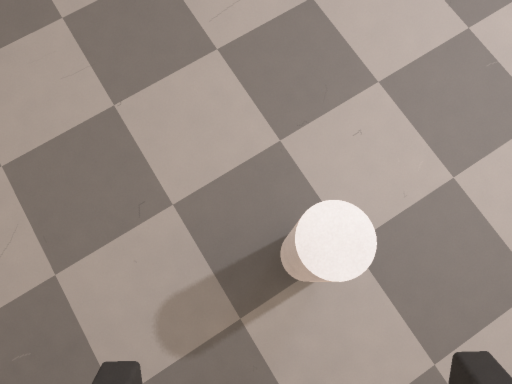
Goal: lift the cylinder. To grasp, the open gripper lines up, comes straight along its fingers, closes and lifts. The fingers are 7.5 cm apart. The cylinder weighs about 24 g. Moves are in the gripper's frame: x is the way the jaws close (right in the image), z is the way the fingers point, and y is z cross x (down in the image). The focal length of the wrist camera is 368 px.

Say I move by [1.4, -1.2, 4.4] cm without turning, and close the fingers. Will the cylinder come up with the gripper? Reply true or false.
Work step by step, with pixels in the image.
Open fingertips: [214, 258] and [427, 253]
Their height above the table: 3.7 cm
Way in: clear.
The fingers overlap it by 2.4 cm from their tips.
Width at the pads: 2.3 cm
Once gripped, the pads press on it head-on.
Weight: about 24 g
Center of mass: [318, 248]
The pads can hold that.
Answer: true
